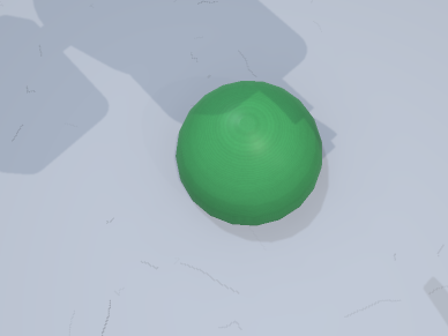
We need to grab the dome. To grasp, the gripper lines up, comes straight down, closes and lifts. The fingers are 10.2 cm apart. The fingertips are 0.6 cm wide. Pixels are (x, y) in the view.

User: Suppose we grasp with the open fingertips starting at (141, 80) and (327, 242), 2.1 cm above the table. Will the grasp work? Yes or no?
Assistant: No
